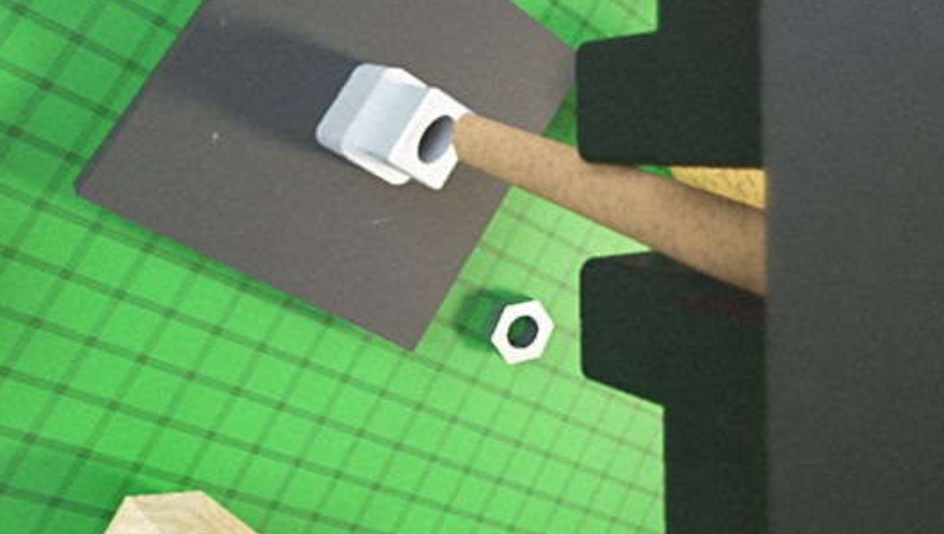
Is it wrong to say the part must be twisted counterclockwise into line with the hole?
Yes
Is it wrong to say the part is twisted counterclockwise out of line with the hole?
No
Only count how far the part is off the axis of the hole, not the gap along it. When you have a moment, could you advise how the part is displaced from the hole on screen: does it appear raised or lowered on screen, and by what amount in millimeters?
Raised, 2 mm
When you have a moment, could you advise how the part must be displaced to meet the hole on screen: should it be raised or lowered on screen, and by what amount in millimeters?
Lowered, 2 mm
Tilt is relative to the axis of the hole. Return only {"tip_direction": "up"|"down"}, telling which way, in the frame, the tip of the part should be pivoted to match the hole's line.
{"tip_direction": "down"}
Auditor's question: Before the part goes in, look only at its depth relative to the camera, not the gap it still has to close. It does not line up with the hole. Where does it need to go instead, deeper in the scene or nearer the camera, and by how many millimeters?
Nearer the camera, 2 mm
